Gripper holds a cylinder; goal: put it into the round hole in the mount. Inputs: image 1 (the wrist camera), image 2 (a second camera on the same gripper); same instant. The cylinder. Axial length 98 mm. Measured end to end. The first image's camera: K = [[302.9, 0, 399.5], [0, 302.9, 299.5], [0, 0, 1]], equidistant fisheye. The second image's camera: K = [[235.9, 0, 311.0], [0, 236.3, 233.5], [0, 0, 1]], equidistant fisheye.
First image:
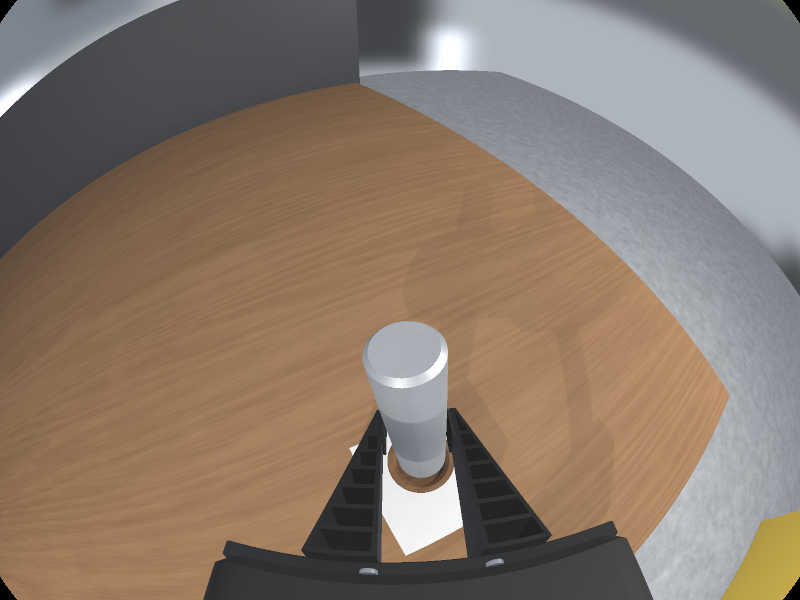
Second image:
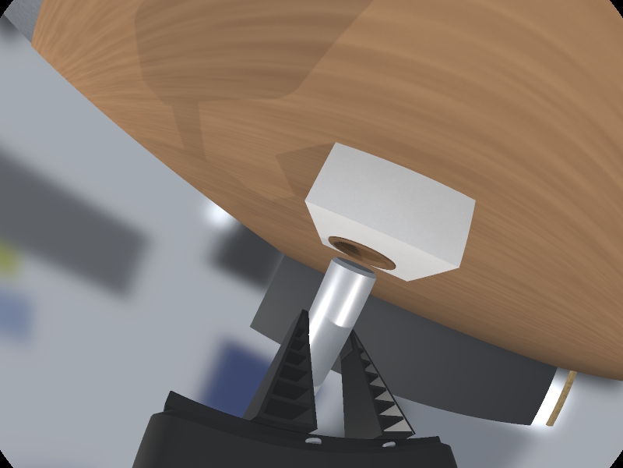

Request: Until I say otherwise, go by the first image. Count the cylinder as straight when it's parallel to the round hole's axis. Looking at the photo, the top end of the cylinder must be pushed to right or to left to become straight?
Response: right

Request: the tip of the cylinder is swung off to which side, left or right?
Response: right

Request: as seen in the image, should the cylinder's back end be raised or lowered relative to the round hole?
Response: it should be lowered.

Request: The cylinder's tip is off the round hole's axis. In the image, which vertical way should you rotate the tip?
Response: Up

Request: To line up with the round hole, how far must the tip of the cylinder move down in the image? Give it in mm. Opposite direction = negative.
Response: 1.3

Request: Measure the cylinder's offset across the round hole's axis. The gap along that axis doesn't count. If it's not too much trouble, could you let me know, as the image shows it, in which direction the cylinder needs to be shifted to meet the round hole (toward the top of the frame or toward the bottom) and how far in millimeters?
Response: Toward the bottom of the frame, 1.3 mm
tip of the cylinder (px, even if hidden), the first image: x=421, y=457
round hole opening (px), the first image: x=421, y=460
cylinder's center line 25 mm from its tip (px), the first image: x=419, y=441
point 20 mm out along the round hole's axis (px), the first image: x=424, y=456
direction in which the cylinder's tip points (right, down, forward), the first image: [0.11, 0.75, 0.65]
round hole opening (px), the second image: x=361, y=255
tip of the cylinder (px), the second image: x=355, y=265
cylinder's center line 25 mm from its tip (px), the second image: x=337, y=306
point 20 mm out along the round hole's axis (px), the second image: x=345, y=289
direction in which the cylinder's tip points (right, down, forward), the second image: [0.38, -0.92, -0.06]
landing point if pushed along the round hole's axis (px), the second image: x=360, y=255
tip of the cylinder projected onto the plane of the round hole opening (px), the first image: x=421, y=458
